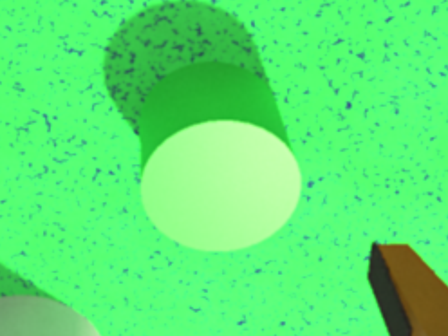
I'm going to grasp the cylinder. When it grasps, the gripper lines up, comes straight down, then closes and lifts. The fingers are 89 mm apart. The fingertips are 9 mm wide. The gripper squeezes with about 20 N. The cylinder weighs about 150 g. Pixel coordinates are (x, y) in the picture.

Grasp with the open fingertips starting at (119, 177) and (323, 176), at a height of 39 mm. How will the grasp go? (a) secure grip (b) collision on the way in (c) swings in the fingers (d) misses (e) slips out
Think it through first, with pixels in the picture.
Way in: clear.
The fingers overlap it by 8 mm from their tips.
Width at the pads: 67 mm
Once gripped, the pads press on it head-on.
Weight: about 150 g
Center of mass: (214, 153), 1 mm horizontally from the middle of where it's gripped
The pads can hold that.
Answer: a
